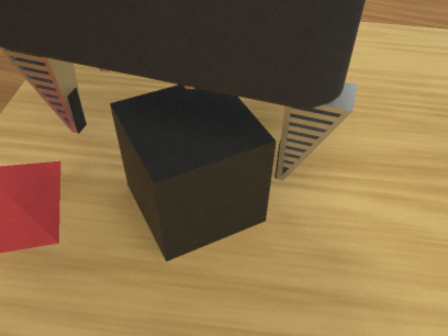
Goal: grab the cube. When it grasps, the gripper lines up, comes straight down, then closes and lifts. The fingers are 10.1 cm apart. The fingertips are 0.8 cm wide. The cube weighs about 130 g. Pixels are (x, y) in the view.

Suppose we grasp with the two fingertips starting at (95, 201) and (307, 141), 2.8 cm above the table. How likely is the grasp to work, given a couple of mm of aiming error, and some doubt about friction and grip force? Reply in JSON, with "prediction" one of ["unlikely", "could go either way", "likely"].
{"prediction": "likely"}
